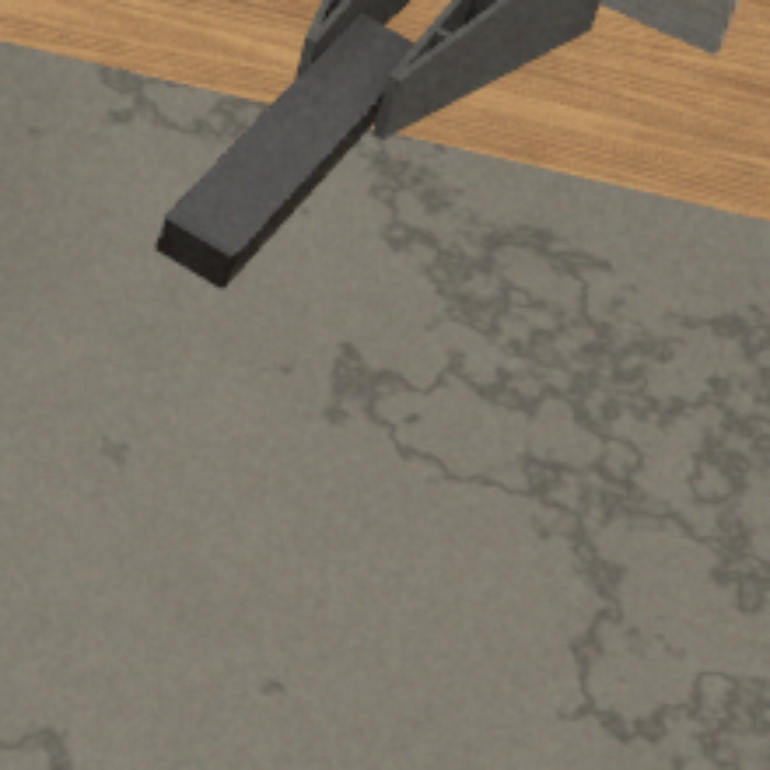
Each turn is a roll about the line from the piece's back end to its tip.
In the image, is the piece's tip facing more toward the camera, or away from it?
toward
